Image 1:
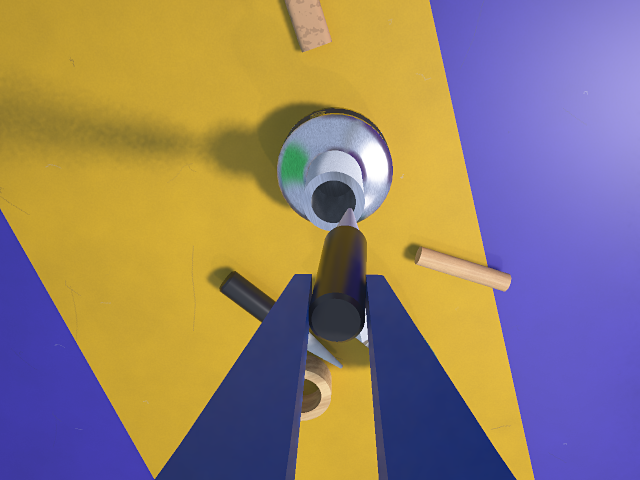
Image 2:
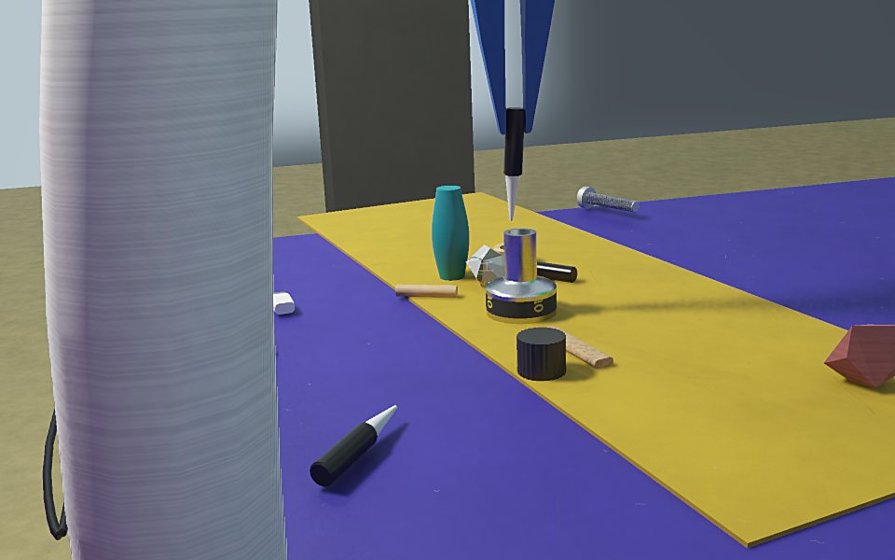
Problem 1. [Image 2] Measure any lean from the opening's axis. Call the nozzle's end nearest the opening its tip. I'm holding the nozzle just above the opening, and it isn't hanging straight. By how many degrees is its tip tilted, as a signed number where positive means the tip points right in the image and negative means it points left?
-3°
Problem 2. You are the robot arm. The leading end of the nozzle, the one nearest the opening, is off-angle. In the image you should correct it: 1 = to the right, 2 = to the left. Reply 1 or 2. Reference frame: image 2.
1
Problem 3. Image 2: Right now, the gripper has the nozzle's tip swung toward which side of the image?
Left
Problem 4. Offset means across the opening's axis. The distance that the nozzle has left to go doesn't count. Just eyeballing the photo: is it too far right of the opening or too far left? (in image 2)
It's too far left.
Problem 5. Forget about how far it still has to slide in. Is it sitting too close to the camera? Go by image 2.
Yes
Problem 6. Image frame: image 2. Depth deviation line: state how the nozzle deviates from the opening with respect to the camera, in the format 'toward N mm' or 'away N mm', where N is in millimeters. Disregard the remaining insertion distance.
toward 0.7 mm
